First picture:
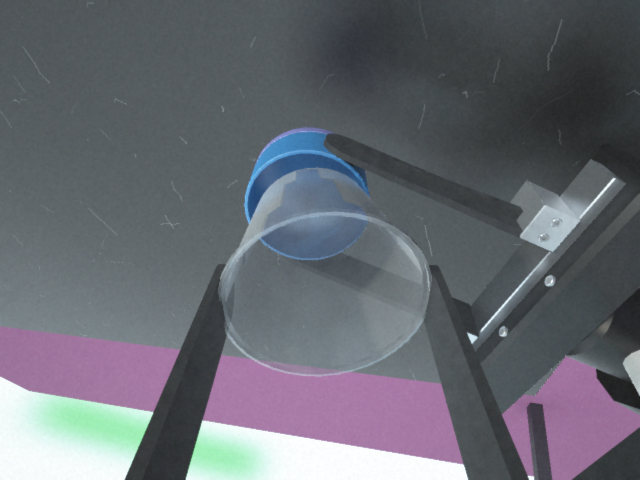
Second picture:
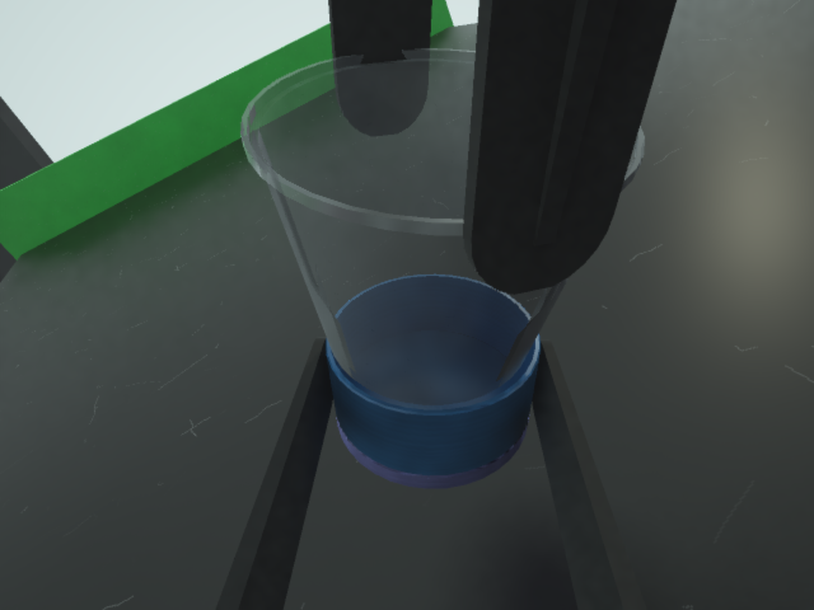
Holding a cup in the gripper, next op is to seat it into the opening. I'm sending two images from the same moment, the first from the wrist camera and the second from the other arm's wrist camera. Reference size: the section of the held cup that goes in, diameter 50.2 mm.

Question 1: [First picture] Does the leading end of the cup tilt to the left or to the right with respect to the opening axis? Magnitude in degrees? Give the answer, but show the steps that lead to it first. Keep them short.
Leading end at [313, 221]
50 mm back along its center line: [325, 298]
If it were straight, that would be at [309, 299]
The difference has a component of 16.1 px to the right
At about 3.0 px/mm, that's 16.1 / 3.0 = 5.4 mm
Its back end leans asin(5.4 / 50) = 6° that way, so its leading end points to the left
Final answer: 6° left

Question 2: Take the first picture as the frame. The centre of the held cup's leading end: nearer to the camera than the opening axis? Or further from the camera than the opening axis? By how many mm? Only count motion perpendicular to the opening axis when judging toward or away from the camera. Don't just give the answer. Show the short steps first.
The first picture: leading end at [313, 221], opening at [307, 210]
The second picture: leading end at [428, 323], opening at [432, 332]
Let g be the gap along the axis, d the offset away from the first picture's camera, and s the offset to the right in the first picture
s ≈ 3.1 mm
In the first picture it looks 4.7 mm out along the axis: 0.5 g + 0.87 d - 0.01 s = 4.7
In the second picture it looks 2.4 mm out along the axis: 0.76 g - 0.19 d - 0.62 s = 2.4
Solving: g = 6.2 mm, d = 1.9 mm
Final answer: 1.9 mm further

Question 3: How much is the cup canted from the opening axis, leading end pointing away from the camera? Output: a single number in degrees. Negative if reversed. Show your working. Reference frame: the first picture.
If it were straight, the cup would be seen about 31° from end-on
It's seen about 31° from end-on
Its back end leans 31 - 31 = 0°
Final answer: 0
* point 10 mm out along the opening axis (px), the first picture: [306, 221]
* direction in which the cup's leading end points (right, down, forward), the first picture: [-0.10, -0.55, 0.83]
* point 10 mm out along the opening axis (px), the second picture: [432, 302]
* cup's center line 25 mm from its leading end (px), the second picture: [433, 241]
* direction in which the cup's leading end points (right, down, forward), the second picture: [-0.02, 0.73, 0.68]
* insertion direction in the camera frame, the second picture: [0.02, 0.79, 0.61]
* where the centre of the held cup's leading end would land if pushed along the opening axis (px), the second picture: [428, 341]
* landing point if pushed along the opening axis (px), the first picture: [314, 214]
